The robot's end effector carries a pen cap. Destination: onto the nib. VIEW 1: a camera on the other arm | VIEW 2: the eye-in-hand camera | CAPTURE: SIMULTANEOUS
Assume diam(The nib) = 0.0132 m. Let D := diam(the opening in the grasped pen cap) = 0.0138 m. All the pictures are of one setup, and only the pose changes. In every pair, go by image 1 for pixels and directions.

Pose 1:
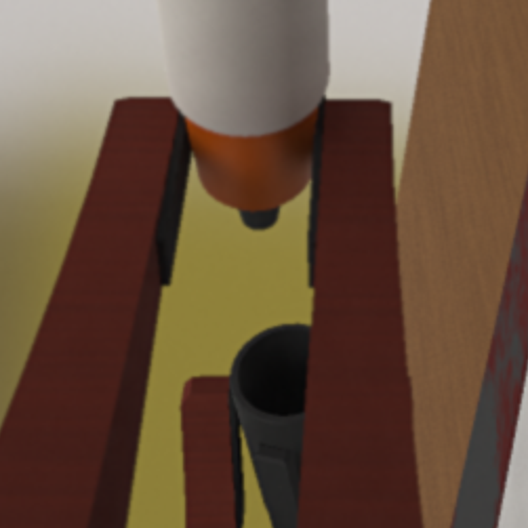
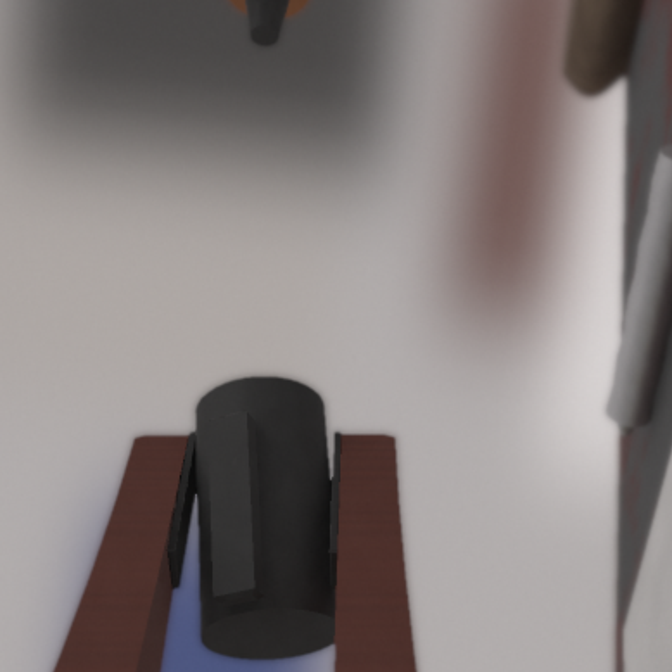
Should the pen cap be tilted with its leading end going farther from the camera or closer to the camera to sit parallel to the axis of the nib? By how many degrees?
Closer, 3 deg
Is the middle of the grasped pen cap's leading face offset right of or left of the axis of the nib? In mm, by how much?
Right, 2.0 mm
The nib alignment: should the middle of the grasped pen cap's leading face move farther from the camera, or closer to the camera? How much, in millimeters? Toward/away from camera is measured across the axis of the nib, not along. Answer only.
Closer, 11.2 mm
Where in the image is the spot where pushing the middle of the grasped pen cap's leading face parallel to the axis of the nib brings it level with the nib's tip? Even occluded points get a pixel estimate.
(272, 132)

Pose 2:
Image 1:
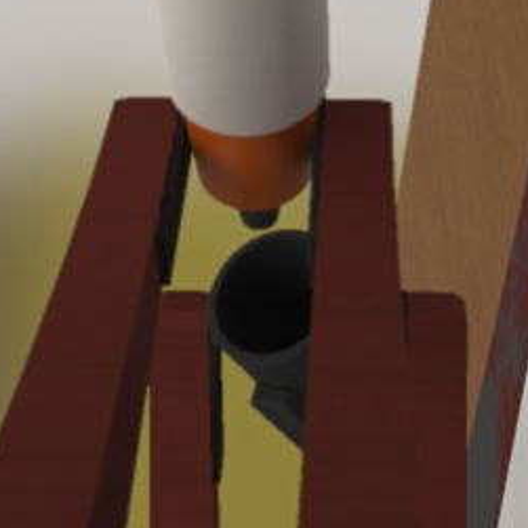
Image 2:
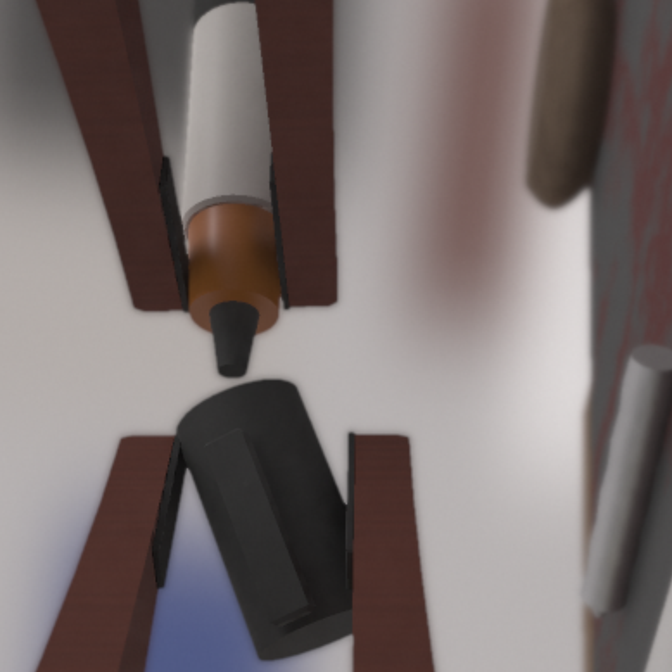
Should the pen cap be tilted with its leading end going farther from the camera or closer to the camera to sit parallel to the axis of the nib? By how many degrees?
Farther, 5 deg
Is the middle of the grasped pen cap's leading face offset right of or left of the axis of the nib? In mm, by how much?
Right, 0.8 mm
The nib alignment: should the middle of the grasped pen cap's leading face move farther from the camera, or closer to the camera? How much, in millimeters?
Farther, 4.6 mm
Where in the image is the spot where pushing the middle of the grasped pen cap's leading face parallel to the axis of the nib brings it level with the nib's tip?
(270, 250)

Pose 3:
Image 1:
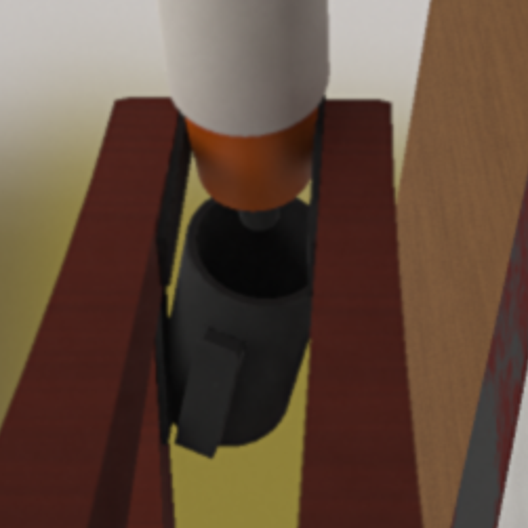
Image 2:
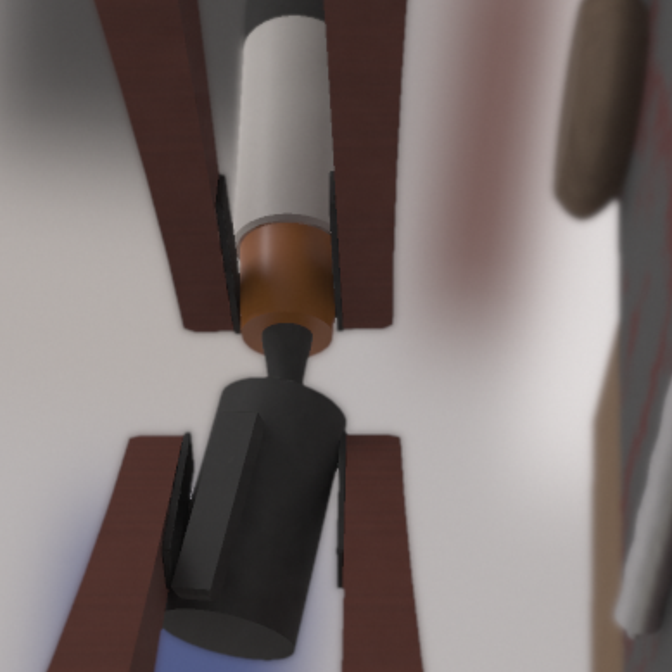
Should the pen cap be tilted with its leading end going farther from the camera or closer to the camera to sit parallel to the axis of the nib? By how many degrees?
Farther, 1 deg
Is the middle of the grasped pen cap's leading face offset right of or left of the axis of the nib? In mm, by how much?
Left, 0.1 mm
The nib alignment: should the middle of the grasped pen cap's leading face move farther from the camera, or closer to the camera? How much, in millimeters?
Farther, 1.7 mm
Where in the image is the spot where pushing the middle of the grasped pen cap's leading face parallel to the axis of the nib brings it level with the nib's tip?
(259, 228)

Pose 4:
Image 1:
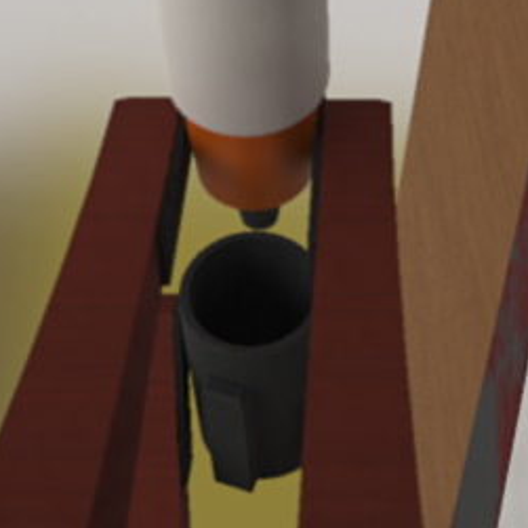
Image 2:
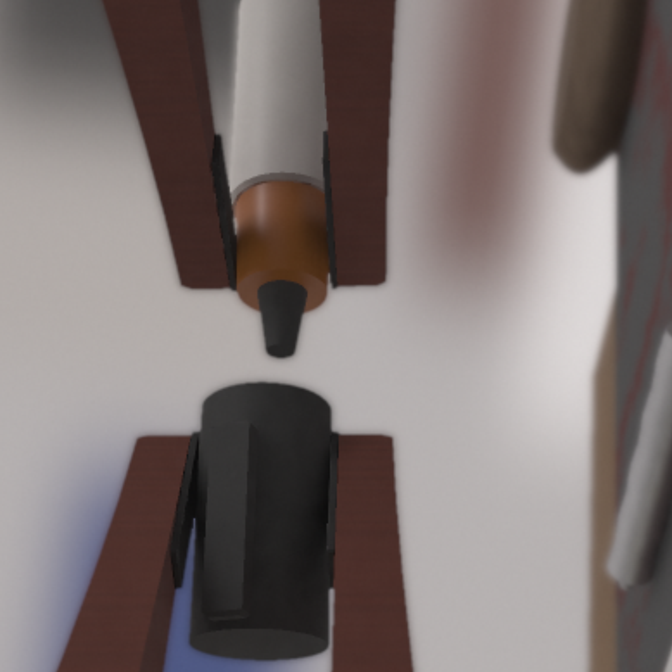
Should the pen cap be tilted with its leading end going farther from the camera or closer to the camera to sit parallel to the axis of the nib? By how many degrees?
Farther, 2 deg
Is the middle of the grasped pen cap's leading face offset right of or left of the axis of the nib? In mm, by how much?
Left, 1.5 mm
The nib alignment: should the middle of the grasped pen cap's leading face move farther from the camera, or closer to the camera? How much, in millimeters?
Farther, 2.9 mm
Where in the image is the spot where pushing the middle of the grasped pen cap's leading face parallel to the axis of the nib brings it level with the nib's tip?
(247, 239)

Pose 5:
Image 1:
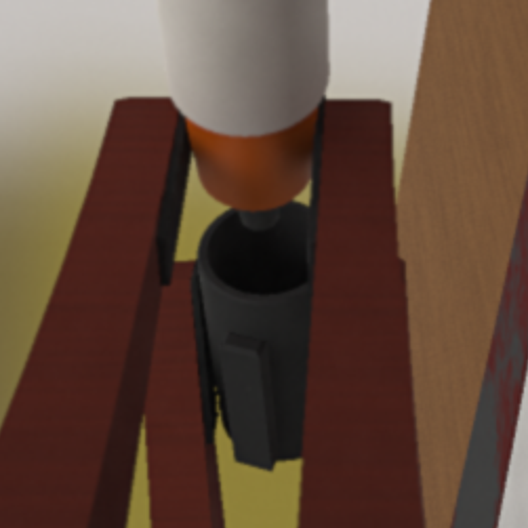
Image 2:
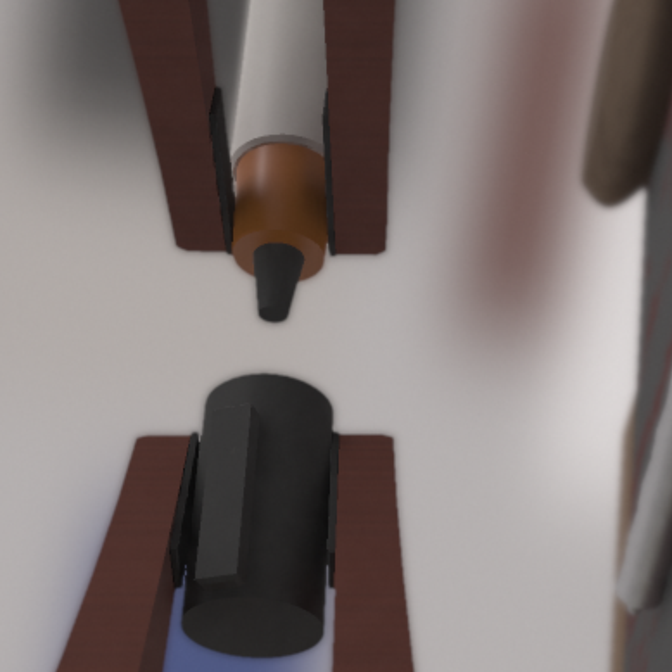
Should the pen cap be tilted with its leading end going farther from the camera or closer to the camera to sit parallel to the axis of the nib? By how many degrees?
Closer, 6 deg
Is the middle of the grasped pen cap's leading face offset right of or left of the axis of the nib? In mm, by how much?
Right, 0.6 mm
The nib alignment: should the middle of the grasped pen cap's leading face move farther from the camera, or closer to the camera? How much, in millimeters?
Closer, 3.8 mm
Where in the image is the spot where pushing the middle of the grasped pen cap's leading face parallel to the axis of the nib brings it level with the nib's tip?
(263, 186)
